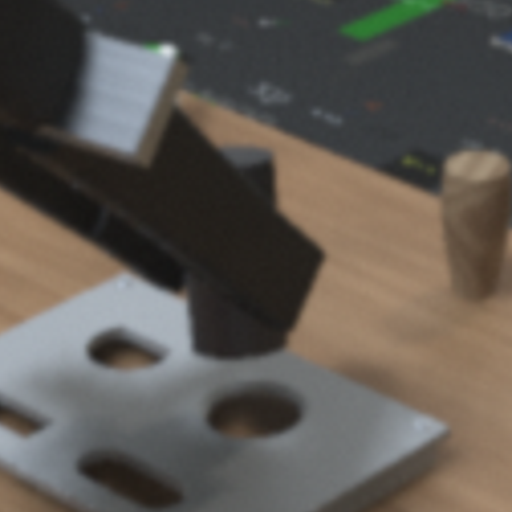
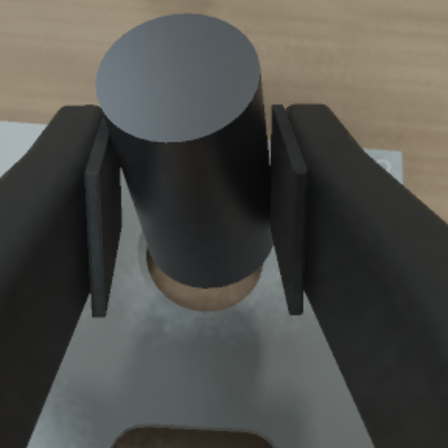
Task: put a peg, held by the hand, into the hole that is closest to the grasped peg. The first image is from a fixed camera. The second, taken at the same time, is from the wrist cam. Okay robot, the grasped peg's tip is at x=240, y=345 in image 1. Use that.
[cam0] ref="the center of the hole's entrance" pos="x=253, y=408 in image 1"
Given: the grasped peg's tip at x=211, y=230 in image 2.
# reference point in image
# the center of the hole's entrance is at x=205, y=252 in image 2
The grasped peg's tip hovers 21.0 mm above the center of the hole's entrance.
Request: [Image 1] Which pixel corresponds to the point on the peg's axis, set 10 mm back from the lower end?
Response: x=237, y=308
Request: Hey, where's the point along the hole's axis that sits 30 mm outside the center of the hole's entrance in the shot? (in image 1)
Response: x=248, y=310
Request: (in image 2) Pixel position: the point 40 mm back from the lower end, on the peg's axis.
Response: x=185, y=110
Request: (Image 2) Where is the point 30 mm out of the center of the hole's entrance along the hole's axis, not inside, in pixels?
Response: x=217, y=196
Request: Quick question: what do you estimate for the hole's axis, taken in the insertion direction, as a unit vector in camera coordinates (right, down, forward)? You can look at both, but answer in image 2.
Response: [-0.09, 0.42, 0.90]
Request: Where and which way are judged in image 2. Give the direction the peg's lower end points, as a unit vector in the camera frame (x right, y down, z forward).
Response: [0.10, 0.53, 0.84]
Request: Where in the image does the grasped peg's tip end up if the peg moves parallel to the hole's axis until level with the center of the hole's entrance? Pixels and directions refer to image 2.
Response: x=203, y=266
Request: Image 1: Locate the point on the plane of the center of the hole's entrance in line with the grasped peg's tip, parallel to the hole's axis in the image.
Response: x=243, y=413
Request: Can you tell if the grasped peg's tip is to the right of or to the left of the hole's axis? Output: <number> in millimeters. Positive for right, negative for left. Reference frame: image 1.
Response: -2.7
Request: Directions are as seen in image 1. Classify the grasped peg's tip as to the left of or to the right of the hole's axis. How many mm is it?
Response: left, 2.7 mm
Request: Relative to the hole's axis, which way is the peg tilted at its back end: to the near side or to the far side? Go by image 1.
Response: far side
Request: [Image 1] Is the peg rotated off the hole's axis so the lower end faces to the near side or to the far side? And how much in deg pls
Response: near side, 13.3°
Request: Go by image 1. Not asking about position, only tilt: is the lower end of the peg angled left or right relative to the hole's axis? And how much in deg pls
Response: right, 2.5°
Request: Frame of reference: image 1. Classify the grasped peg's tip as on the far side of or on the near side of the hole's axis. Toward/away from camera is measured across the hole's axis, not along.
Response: near side
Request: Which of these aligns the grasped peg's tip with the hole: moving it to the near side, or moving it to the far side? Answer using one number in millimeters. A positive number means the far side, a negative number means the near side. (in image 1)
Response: 2.2
